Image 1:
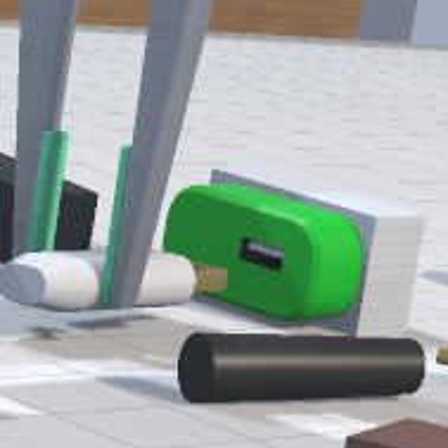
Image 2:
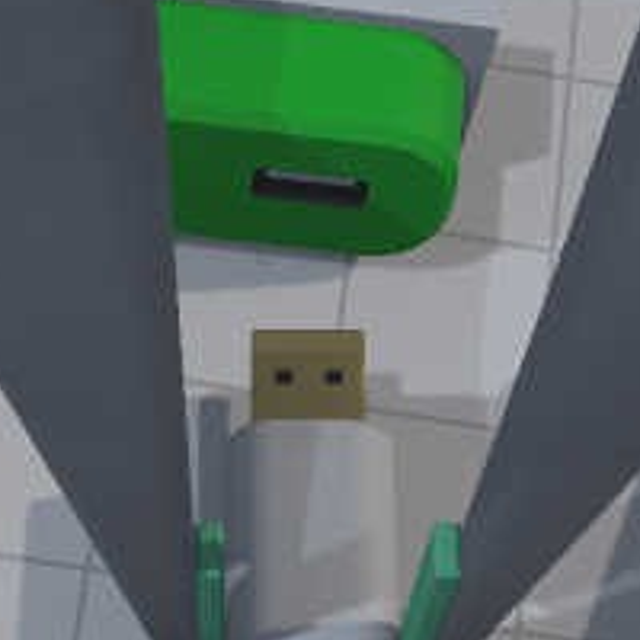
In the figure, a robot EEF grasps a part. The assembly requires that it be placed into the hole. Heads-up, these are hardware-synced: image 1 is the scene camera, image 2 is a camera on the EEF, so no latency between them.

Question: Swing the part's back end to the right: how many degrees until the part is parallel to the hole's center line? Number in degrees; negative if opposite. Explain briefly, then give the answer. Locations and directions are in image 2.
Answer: Leading end at (306, 339)
30 mm back along its center line: (311, 600)
If it were straight, that would be at (284, 601)
The difference has a component of 27.0 px to the right
At about 9.7 px/mm, that's 27.0 / 9.7 = 2.8 mm
Its back end leans asin(2.8 / 30) = 5° that way, so its leading end points to the left
=> -5

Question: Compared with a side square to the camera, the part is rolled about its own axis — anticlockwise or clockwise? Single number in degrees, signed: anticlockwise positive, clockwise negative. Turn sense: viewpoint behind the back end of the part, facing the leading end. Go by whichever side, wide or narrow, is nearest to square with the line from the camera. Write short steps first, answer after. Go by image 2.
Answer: Across its leading end, its midline runs from (251, 339) to (362, 339)
Square to the camera, that would run from (251, 341) to (362, 338)
So it's rolled about 3° clockwise
=> -3

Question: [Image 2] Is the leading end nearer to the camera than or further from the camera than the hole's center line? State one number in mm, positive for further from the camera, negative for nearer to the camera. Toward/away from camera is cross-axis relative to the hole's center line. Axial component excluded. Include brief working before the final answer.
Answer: Image 2: leading end at (306, 339), hole at (309, 189)
Image 1: leading end at (204, 275), hole at (261, 254)
Let g be the gap along the axis, d the offset away from image 2's camera, and s the offset to the right in image 2
s ≈ 1.2 mm
In image 2 it looks 15.0 mm out along the axis: 0.82 g + 0.58 d = 15.0
In image 1 it looks 3.8 mm across the axis (down is positive): 0.98 d + 0.19 s = 3.8
Solving: g = 15.7 mm, d = 3.6 mm
=> 3.6

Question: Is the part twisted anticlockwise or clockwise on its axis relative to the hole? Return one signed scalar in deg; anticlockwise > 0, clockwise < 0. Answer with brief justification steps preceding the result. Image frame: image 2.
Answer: Across its leading end, its midline runs from (251, 339) to (362, 339)
Matched to the hole, that would run from (251, 337) to (362, 341)
So it's rolled about 3° anticlockwise
=> 3
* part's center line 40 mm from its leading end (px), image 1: (59, 281)
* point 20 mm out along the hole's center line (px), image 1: (187, 257)
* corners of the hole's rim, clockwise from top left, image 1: (242, 236), (284, 249), (280, 272), (238, 259)
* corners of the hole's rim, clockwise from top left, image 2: (253, 168), (369, 182), (363, 209), (250, 196)
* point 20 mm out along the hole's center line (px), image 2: (294, 356)
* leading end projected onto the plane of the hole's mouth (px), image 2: (318, 210)
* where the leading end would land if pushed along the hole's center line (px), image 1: (263, 272)

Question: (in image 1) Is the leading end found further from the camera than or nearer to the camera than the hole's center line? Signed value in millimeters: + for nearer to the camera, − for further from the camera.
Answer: 0.4

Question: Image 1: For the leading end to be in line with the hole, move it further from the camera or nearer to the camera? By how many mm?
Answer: further, 0.4 mm

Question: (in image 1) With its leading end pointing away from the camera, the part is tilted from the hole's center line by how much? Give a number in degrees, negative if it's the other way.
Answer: 5

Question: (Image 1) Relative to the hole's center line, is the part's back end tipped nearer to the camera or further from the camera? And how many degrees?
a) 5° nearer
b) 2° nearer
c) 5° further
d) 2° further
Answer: a
